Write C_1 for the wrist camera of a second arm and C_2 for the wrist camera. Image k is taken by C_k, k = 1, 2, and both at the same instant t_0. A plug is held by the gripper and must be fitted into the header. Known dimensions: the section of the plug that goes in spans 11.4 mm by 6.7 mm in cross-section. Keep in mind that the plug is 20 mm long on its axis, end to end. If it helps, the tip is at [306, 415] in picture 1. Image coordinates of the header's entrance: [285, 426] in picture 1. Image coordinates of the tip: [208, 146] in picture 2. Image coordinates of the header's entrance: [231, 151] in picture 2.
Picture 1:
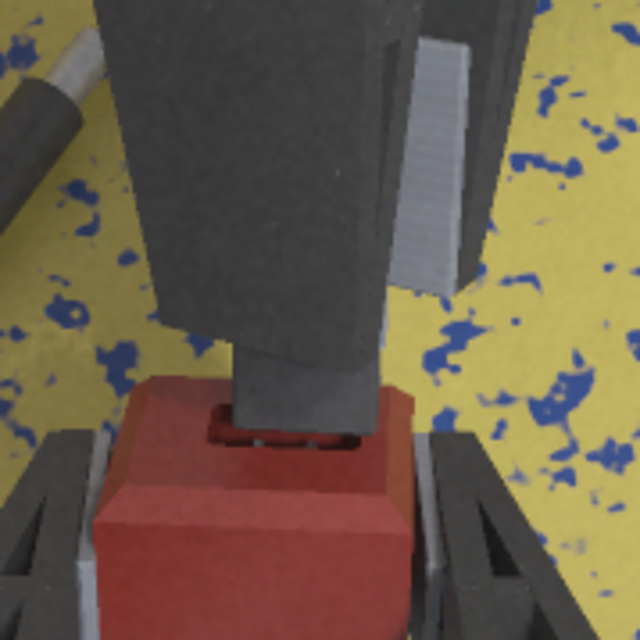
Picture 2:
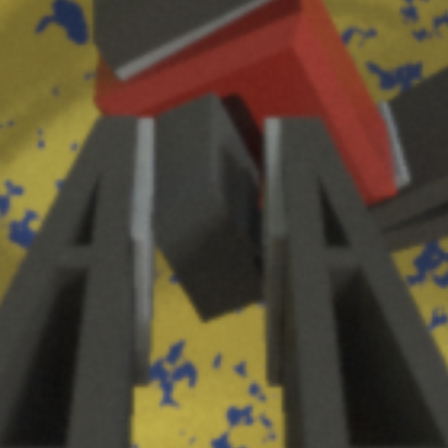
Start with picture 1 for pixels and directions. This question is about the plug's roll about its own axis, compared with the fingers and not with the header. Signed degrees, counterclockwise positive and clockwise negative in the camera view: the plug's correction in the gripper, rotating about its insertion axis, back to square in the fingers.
-25°
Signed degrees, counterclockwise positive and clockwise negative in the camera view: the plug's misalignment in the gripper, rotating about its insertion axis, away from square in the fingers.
25°
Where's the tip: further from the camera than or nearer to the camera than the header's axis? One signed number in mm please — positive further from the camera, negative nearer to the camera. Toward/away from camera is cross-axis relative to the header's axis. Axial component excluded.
1.7
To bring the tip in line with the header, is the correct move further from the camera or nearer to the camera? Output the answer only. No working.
Nearer
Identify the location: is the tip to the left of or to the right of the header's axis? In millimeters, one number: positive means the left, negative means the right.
-1.7
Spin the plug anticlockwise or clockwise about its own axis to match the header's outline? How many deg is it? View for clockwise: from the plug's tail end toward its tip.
Anticlockwise, 1°
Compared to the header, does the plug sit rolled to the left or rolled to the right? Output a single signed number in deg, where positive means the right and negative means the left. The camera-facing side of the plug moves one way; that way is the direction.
-1
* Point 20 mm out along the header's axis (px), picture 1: [288, 187]
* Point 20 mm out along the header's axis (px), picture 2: [233, 265]
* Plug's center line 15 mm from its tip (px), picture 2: [208, 229]
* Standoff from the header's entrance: 0.1 mm
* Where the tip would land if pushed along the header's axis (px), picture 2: [208, 145]
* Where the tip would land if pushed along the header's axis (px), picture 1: [306, 417]
